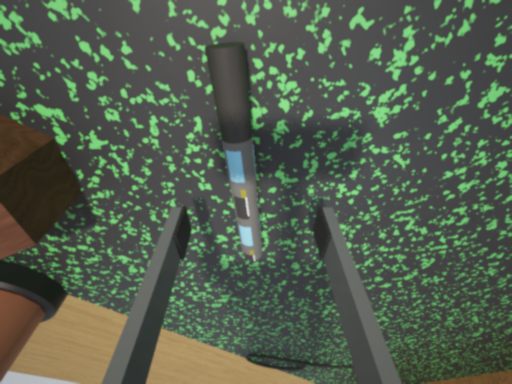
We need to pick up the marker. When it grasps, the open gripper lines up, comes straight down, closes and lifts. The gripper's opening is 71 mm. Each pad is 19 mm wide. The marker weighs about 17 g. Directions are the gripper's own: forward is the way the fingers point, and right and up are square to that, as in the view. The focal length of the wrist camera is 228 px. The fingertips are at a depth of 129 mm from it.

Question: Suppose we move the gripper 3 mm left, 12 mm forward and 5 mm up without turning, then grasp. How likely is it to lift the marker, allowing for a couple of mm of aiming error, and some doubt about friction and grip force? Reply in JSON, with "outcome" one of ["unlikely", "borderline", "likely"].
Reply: {"outcome": "unlikely"}
